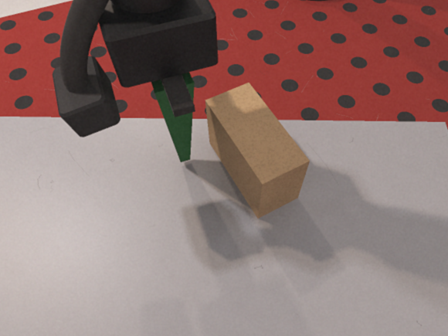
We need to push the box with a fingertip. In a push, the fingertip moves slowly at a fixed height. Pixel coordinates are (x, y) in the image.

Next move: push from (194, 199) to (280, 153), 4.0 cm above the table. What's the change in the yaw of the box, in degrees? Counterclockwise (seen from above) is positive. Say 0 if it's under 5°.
40
